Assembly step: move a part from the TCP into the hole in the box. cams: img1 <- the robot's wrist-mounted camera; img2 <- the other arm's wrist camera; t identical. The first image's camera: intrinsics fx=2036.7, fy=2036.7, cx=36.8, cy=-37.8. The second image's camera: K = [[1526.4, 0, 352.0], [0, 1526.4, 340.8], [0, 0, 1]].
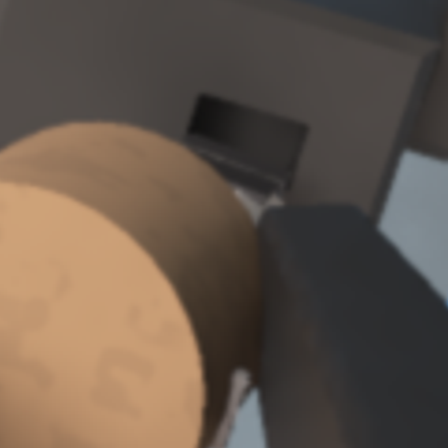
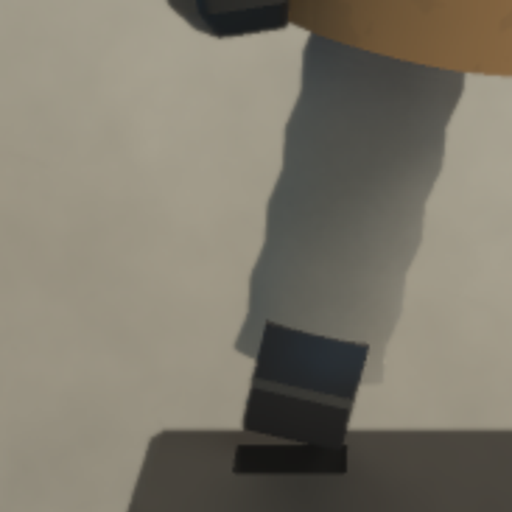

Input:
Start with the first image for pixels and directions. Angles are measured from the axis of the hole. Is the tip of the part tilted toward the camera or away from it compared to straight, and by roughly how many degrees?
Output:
Away from the camera, 6°
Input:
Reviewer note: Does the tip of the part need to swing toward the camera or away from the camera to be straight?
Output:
The tip needs to swing 6° toward the camera.
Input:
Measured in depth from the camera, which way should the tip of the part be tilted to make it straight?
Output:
Toward the camera
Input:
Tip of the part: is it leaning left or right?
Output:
Right.
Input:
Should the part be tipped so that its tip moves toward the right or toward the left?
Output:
Its tip should move toward the left.
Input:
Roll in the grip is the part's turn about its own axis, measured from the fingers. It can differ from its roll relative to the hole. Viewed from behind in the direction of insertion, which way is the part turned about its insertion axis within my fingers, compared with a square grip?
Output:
Clockwise
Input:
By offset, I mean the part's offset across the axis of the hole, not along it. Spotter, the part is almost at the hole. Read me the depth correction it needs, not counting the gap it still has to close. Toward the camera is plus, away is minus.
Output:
+2.3 mm
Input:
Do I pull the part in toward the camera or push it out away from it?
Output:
Pull it in toward the camera, 2.3 mm.
